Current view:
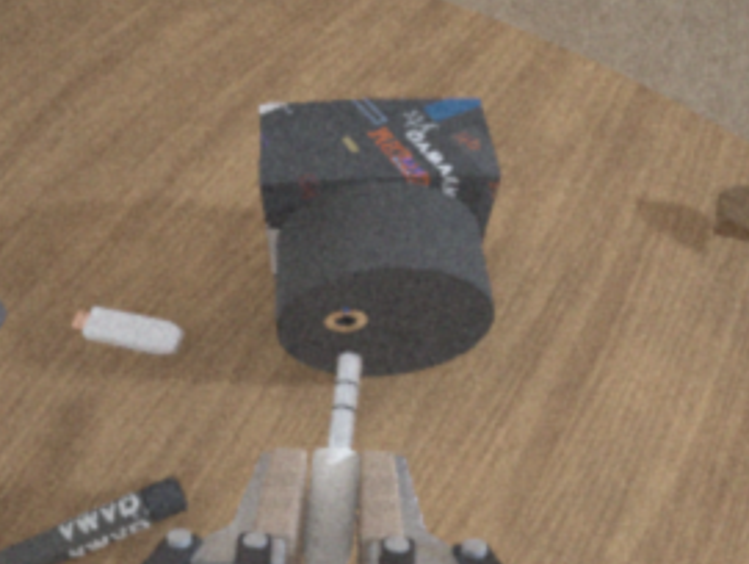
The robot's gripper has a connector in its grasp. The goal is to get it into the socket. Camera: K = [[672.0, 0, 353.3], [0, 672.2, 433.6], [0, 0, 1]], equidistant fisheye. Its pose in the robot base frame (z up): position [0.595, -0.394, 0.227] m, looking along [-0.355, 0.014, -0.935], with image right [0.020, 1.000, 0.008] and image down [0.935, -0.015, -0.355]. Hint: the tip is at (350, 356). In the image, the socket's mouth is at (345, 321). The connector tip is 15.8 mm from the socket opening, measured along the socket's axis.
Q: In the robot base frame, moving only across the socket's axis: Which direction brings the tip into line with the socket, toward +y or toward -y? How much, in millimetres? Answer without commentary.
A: 0 mm
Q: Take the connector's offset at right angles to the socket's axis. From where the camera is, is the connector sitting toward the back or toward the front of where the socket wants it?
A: front
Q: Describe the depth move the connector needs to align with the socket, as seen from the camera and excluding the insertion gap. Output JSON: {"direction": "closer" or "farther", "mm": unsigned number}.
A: {"direction": "farther", "mm": 7}
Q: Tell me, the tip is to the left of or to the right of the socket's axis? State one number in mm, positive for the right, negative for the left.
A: 0
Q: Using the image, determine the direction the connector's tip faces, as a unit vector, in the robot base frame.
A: [-0.99, 0.13, -0.04]
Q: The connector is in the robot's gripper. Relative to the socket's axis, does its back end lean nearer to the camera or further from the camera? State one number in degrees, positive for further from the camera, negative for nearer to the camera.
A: -2
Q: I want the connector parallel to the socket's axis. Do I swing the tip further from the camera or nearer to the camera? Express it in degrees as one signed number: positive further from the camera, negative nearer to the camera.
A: -2
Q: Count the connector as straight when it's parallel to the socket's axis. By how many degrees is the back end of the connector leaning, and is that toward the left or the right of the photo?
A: 10°, toward the left.
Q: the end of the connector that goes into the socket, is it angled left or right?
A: right
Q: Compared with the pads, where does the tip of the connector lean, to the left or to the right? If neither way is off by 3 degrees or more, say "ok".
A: Right
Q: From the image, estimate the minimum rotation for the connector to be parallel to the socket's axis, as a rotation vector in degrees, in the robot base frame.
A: [0, 2, 10]
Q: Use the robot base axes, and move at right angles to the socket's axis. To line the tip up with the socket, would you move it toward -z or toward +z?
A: -z
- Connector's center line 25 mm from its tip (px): (340, 439)
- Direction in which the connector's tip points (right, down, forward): [0.11, -0.92, 0.39]
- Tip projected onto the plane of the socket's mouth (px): (346, 308)
